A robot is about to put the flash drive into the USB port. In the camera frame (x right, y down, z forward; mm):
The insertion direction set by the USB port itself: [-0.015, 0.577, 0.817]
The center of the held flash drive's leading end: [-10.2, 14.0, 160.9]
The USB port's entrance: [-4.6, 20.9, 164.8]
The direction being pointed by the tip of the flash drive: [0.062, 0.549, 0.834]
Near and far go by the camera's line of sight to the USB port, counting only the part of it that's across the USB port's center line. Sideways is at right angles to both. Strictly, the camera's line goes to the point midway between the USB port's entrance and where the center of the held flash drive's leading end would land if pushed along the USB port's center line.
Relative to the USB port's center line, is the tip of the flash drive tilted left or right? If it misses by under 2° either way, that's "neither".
Right
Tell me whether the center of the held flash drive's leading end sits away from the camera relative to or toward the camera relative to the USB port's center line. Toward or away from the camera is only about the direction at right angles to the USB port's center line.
Away
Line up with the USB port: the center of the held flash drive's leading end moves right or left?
Right
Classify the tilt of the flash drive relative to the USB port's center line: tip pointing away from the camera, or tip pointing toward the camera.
Away
